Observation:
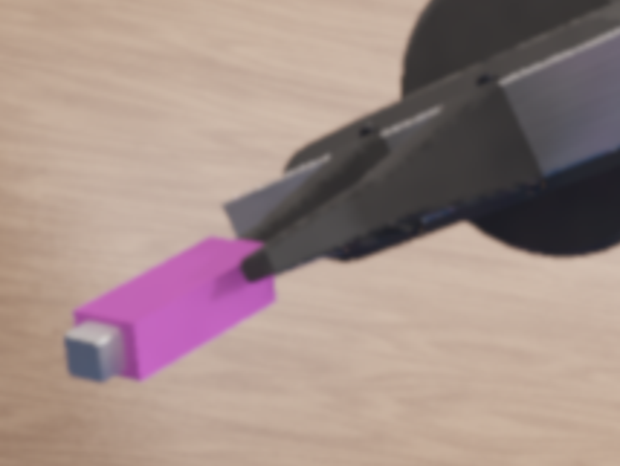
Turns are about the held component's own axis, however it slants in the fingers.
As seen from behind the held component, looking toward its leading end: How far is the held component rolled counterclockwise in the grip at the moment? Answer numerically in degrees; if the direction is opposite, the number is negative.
+26
